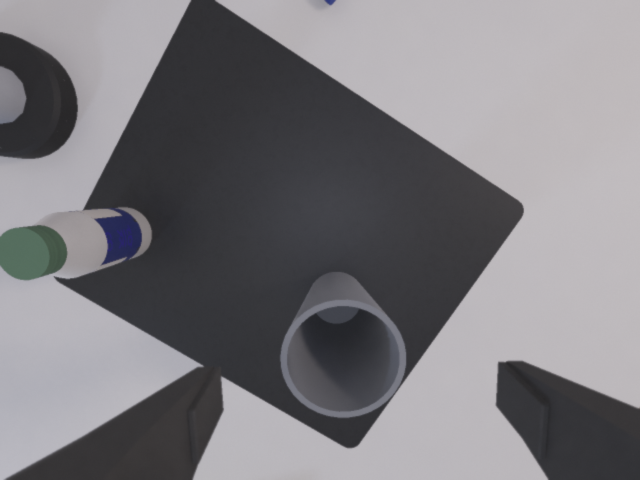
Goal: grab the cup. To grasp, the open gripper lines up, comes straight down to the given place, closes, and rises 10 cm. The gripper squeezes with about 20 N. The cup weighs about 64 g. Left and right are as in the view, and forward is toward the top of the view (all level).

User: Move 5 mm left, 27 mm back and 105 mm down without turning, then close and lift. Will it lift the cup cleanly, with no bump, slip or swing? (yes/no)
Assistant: yes

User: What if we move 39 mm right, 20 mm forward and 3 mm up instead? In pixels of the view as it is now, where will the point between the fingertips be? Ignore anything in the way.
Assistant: [478, 336]

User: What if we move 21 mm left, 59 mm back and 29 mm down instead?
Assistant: [303, 466]
